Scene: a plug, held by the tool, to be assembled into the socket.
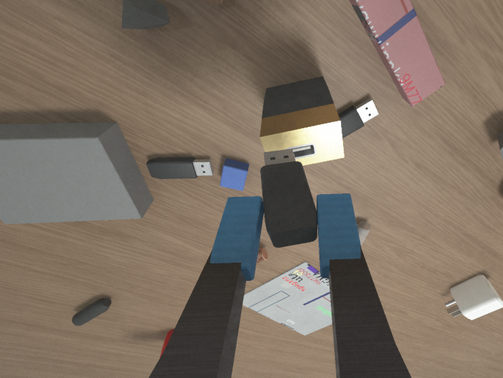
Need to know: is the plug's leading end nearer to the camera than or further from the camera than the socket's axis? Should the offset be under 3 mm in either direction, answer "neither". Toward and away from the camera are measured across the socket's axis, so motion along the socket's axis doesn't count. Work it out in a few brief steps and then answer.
Tip at [278, 154], socket at [301, 151]
Gap along the axis ≈ 15.2 mm
Pushed straight in, it lands at [278, 136]
Its miss has a component of 16.5 px nearer to the camera
Scale that way ≈ 1.83 px/mm
Offset = 16.5 / 1.83 = 9.0 mm
=> nearer
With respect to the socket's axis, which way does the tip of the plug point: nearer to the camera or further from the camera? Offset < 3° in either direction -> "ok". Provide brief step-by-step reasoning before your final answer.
If it were straight, the plug would be seen about 34° from end-on
It's seen about 33° from end-on
Its rear end leans 34 - 33 = 1° nearer to the camera, so its tip points further from the camera
=> ok
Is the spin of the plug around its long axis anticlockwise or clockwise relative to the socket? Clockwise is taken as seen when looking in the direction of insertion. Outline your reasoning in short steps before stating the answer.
Across its tip, its midline runs from [264, 156] to [292, 152]
Matched to the socket, that would run from [264, 158] to [292, 151]
So it's rolled about 9° clockwise
=> clockwise
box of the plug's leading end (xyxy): [263, 148, 293, 161]
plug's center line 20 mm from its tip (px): [284, 184]
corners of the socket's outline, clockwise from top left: [287, 149], [313, 144], [315, 153], [289, 158]
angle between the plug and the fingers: 10°
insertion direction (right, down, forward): [-0.09, -0.67, 0.74]
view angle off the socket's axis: 34°
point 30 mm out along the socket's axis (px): [305, 193]
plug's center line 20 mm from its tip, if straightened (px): [278, 186]
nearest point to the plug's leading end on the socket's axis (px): [303, 170]
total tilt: 7°
